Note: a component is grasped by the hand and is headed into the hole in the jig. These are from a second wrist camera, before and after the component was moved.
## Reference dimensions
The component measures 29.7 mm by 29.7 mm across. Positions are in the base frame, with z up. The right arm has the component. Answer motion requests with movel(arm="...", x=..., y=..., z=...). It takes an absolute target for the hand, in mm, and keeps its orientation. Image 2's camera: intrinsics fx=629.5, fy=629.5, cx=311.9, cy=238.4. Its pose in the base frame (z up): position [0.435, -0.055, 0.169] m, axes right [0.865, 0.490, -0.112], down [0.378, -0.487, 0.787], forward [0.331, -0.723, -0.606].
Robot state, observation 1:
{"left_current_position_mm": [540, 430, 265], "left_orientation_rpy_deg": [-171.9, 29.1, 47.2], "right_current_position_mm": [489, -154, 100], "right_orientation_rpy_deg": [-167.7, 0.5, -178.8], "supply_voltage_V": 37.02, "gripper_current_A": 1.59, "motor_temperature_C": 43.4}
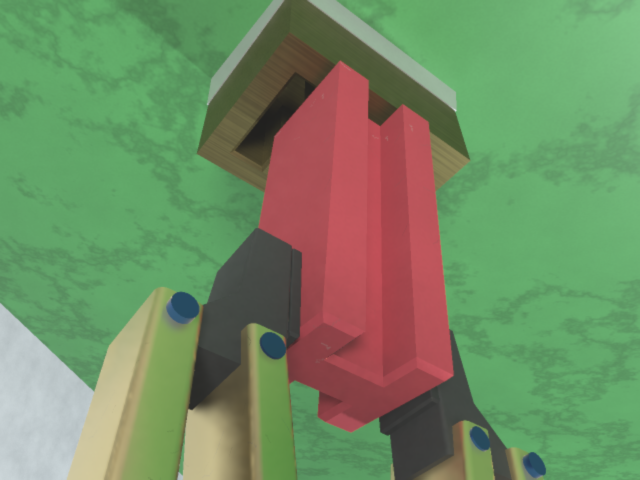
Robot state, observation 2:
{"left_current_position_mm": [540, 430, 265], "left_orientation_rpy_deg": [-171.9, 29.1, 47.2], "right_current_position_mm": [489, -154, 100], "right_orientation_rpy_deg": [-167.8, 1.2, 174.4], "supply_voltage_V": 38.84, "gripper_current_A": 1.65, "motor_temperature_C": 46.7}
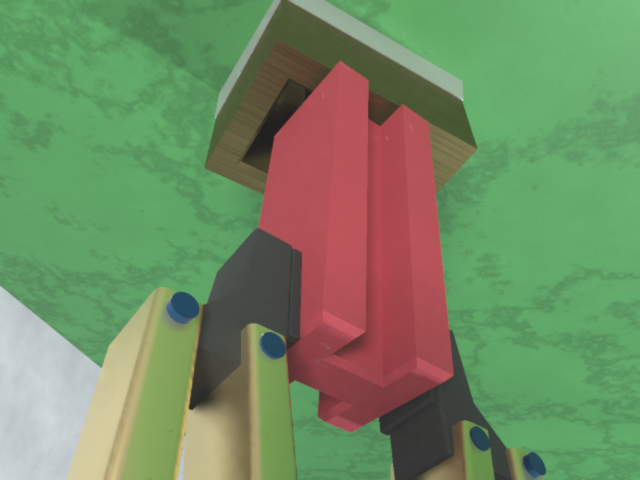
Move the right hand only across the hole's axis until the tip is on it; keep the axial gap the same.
movel(arm="right", x=484, y=-166, z=103)
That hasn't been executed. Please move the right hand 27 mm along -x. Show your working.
Now at [489, -154, 100]
Move by [-27, 0, 0]
x: 489 - 27 = 462
y: -154 + 0 = -154
z: 100 + 0 = 100
Answer: movel(arm="right", x=462, y=-154, z=100)
